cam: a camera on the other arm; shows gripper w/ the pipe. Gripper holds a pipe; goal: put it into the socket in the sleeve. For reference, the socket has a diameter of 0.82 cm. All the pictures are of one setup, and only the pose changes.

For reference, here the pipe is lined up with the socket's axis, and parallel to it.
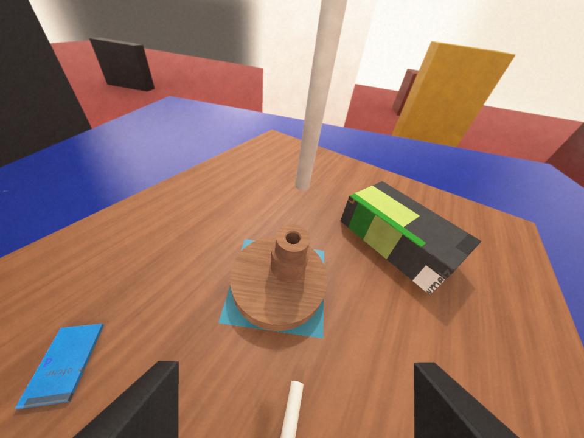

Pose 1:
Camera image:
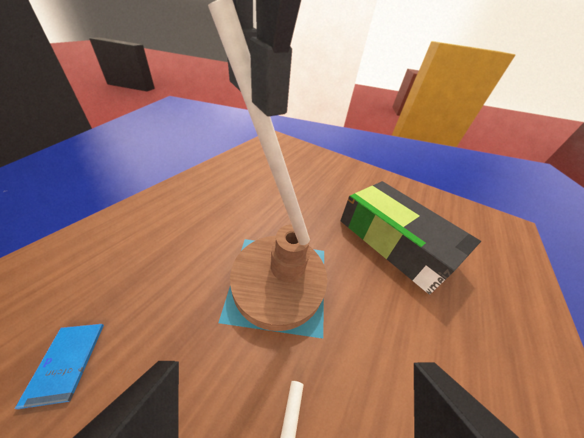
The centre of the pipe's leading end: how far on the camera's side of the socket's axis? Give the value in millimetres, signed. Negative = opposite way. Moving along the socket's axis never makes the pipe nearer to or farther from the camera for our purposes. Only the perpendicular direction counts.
+3.7

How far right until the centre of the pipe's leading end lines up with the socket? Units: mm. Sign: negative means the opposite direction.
-6.2

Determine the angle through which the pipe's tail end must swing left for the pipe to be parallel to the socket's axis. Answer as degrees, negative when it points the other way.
-21

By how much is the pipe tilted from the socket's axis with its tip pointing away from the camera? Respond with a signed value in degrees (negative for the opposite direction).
-1

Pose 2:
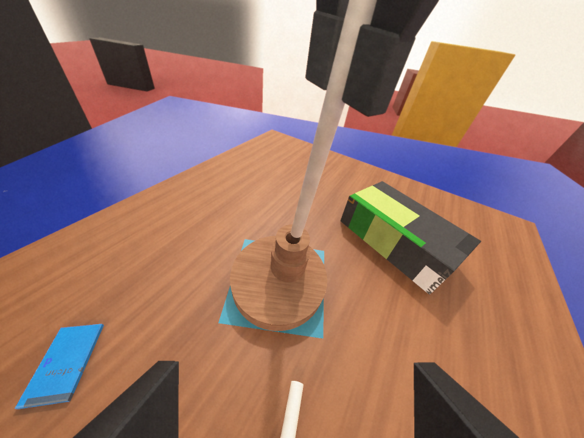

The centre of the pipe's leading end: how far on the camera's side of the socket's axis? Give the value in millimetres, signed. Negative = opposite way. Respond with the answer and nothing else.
+1.0

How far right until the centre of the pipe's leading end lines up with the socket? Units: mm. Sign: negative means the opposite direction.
-1.3

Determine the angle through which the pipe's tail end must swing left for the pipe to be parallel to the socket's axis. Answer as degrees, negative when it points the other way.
+3

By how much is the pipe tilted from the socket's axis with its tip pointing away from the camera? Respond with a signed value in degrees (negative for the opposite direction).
+4
